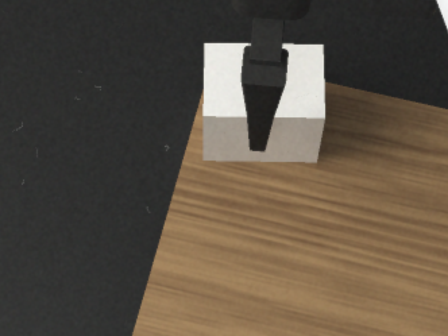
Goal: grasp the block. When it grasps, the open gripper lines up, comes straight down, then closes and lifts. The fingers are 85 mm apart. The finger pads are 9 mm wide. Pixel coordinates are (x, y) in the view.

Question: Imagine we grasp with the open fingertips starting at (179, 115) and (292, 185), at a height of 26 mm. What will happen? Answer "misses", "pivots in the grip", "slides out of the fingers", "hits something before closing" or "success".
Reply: slides out of the fingers
